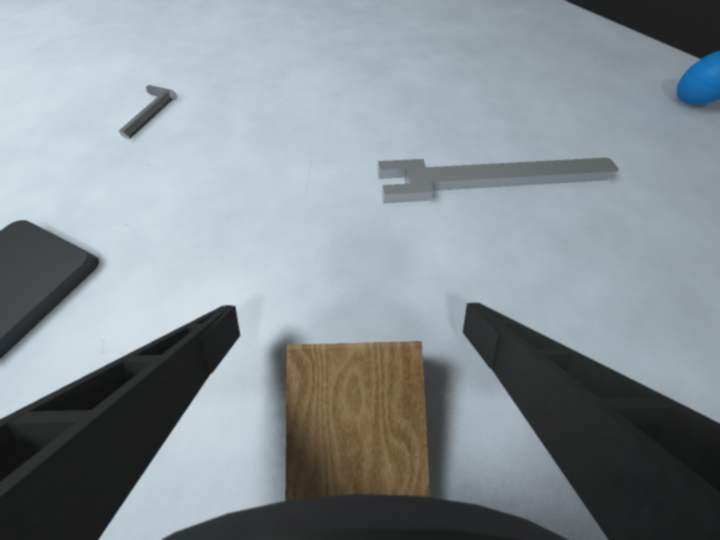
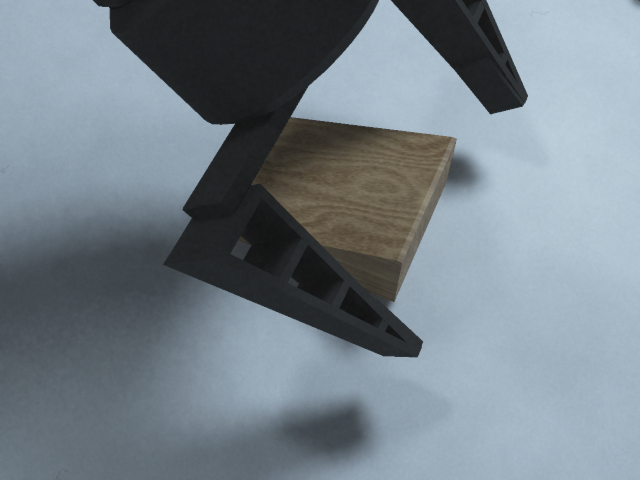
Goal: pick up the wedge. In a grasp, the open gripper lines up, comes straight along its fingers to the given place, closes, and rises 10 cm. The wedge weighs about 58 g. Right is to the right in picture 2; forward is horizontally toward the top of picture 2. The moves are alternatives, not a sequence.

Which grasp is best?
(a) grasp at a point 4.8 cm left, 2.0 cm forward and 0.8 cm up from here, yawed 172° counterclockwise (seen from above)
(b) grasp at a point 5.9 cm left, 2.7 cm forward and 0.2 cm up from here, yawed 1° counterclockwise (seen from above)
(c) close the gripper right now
(c)

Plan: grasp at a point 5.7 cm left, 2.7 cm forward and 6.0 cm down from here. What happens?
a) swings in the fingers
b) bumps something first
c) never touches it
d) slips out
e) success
b

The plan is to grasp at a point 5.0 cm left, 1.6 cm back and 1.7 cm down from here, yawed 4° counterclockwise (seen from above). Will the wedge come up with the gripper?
No

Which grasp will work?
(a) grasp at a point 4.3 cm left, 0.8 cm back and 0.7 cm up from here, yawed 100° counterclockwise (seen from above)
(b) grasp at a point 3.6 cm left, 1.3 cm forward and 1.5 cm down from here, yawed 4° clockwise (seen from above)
(b)

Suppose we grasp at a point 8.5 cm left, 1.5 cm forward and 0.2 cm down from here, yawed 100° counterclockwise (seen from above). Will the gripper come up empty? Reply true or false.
true

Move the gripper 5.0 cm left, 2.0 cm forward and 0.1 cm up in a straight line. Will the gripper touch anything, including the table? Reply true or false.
false

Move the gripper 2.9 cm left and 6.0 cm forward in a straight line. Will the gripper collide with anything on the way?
Yes

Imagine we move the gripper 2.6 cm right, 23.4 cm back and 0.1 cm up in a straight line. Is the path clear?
Yes
